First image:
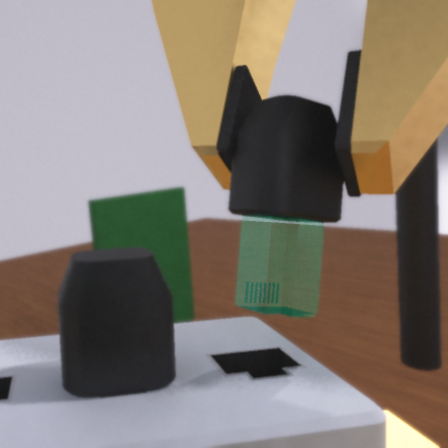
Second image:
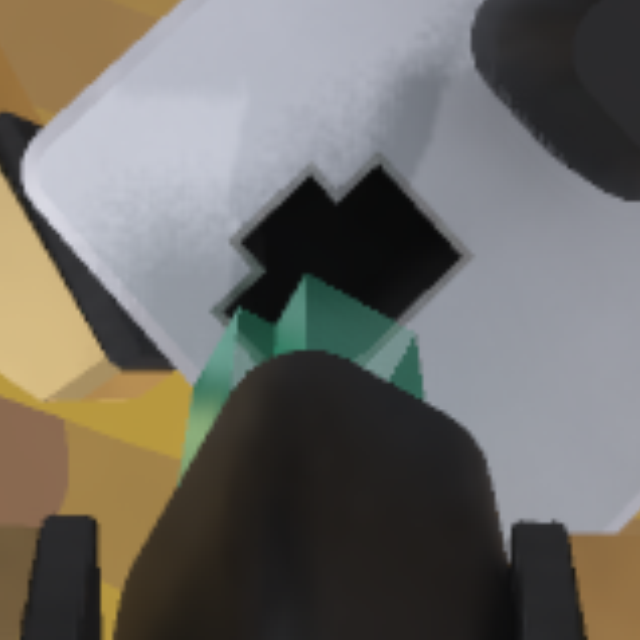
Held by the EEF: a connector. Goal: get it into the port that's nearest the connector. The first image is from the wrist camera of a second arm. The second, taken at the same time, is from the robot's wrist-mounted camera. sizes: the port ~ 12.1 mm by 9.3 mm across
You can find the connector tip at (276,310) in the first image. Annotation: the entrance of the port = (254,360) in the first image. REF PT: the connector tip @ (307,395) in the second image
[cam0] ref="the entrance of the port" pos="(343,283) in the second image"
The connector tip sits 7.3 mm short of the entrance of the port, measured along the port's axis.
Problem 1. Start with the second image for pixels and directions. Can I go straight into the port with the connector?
Not yet. Tilt the connector's tail end 2° right and 11° toward the top of the picture, pivoting on its tip. Roll it 18° clockwise, as seen from its tail end. Shift the connector 2.3 mm right and 4.4 mm toward the top of the picture. Then slide it straight in.
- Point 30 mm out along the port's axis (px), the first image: (250,171)
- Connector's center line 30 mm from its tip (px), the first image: (290,128)
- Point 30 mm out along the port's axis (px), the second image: (385,419)
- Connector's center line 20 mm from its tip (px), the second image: (304,605)
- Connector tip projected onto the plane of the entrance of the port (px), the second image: (302,364)
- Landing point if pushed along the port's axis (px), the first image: (276,353)
